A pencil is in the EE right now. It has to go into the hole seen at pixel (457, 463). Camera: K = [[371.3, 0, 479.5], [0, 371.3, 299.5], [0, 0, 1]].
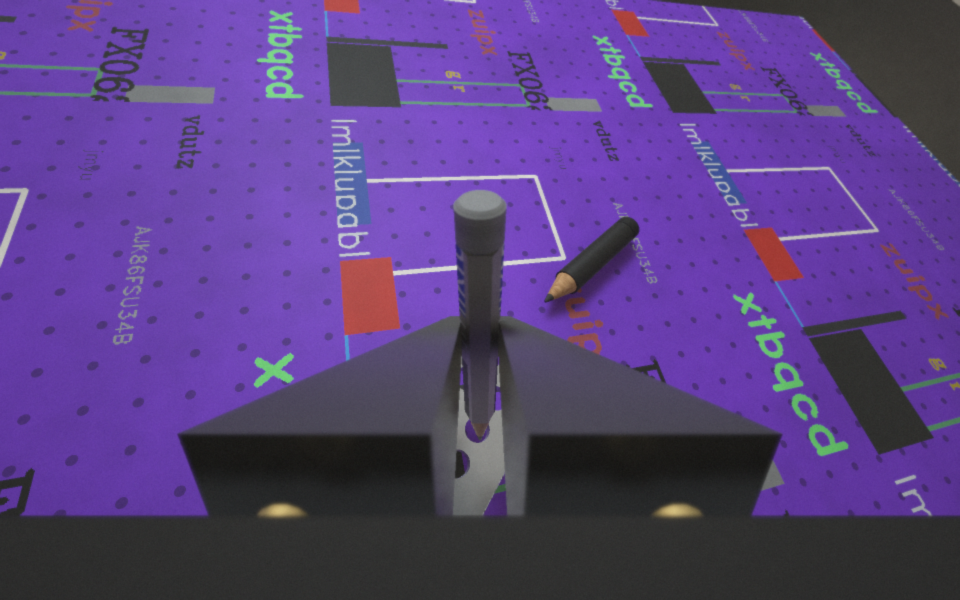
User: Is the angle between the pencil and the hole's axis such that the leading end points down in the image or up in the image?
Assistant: down

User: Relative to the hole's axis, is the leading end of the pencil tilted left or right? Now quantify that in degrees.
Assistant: right, 10 degrees

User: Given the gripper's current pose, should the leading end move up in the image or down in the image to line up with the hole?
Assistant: down

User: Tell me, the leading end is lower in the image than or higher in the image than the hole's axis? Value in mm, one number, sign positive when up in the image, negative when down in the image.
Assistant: +7.1
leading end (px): (480, 439)
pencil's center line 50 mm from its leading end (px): (480, 349)
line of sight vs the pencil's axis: 25 degrees
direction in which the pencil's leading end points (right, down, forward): [0.00, 0.72, 0.70]

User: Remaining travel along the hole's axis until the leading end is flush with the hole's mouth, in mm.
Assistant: Unclear when looking along the axis: probably 8 to 25 mm. A look from the side would help.
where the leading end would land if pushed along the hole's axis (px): (472, 443)
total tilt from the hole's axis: 22 degrees
